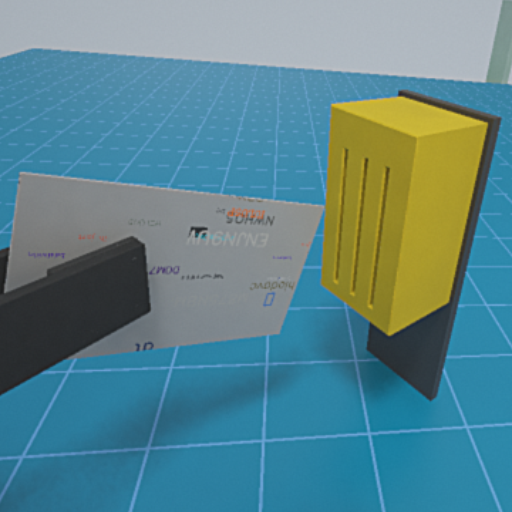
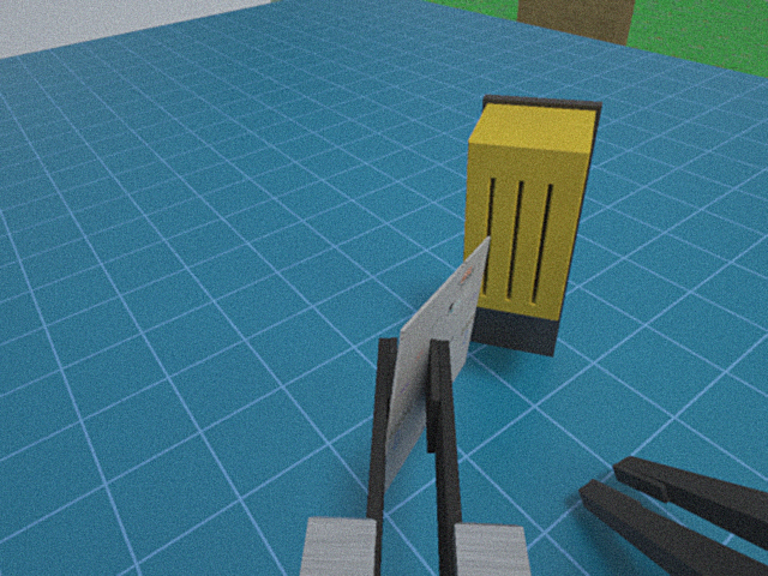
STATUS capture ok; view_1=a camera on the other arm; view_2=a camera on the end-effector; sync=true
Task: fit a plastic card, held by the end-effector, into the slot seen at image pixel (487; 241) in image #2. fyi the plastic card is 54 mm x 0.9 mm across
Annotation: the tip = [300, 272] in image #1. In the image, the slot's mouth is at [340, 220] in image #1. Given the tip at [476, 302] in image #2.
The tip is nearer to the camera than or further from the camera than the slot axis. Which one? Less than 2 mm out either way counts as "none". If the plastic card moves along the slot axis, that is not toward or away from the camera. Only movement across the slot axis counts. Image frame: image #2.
Further
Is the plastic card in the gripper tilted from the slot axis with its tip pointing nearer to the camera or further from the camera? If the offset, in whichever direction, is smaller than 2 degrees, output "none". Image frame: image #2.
Further
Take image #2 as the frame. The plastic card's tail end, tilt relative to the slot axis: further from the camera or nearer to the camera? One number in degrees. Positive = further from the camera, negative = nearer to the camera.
-16
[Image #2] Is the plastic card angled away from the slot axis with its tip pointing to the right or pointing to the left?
Right
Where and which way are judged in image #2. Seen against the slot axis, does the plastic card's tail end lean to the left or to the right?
Left
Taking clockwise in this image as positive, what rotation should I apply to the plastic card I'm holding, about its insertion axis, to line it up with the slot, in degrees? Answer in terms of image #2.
-4°
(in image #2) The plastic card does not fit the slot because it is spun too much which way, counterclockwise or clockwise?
clockwise
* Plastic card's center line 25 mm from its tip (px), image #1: [238, 273]
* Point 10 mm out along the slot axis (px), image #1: [318, 227]
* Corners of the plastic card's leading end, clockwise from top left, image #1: [322, 209], [323, 210], [280, 330], [279, 329]
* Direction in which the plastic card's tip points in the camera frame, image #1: [0.71, 0.03, 0.70]
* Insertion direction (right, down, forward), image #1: [0.72, -0.27, 0.64]
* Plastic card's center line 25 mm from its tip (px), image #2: [457, 328]
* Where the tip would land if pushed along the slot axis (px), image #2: [484, 275]
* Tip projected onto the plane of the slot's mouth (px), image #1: [336, 259]
